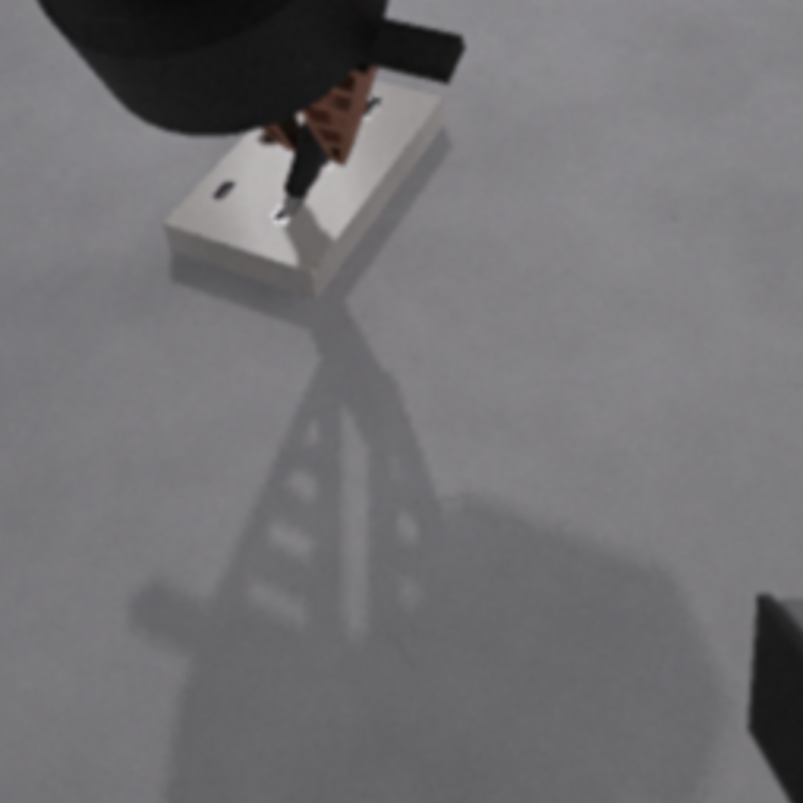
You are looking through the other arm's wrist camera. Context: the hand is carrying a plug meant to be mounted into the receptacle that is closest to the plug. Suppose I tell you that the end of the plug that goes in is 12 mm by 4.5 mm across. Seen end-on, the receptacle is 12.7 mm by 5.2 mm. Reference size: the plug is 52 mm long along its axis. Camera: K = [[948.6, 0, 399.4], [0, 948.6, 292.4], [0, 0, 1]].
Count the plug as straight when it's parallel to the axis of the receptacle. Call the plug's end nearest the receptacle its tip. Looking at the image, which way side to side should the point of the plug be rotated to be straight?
Right
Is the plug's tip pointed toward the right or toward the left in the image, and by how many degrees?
Toward the left, 18°
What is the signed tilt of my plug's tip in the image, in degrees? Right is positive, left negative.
-18°
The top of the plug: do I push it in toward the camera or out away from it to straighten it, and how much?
Out away from the camera, 12 degrees
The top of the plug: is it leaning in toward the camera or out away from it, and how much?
In toward the camera, 12 degrees
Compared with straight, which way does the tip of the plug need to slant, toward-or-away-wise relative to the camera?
Toward the camera
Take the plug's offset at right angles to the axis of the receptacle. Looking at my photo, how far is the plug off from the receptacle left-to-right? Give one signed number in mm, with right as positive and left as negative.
+2.6 mm
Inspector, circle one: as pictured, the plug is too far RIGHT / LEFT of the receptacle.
Right
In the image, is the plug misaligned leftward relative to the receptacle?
No
